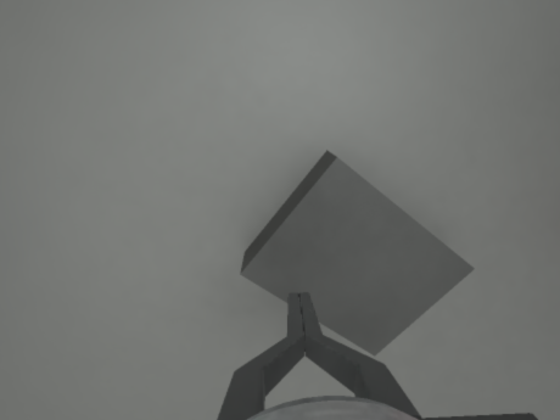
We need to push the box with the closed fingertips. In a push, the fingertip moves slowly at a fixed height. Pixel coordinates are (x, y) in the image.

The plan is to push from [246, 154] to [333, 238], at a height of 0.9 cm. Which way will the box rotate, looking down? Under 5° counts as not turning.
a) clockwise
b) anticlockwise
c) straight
c
